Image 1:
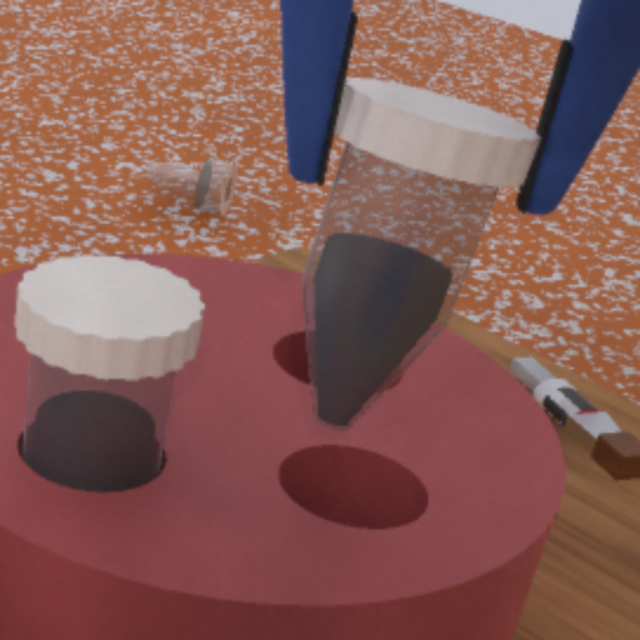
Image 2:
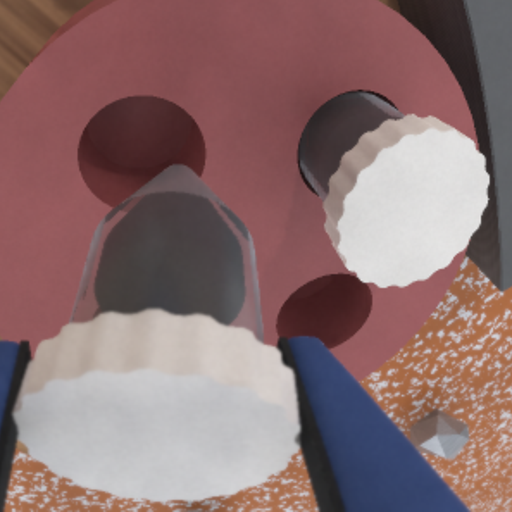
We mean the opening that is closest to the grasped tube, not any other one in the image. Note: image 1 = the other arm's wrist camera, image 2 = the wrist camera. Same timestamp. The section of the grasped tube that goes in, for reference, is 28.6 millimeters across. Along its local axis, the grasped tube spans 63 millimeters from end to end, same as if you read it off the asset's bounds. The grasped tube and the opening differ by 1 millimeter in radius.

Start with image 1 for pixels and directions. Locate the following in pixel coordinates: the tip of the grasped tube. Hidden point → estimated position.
(331, 423)

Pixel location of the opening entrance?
(353, 485)

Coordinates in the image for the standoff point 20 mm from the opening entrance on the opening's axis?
(374, 400)

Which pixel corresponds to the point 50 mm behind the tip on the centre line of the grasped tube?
(417, 177)

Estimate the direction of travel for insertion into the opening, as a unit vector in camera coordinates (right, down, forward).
[-0.09, 0.82, 0.57]

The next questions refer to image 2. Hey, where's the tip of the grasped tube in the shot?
(178, 178)

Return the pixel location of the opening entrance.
(141, 157)

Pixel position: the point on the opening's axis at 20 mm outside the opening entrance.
(144, 195)

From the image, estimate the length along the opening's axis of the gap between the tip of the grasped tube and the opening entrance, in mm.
14.2 mm

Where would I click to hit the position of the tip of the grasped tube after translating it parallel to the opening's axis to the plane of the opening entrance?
(173, 153)

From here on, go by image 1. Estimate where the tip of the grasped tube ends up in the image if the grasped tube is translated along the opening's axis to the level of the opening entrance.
(317, 482)

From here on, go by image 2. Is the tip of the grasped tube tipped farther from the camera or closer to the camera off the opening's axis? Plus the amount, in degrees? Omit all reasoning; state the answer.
Closer, 7°
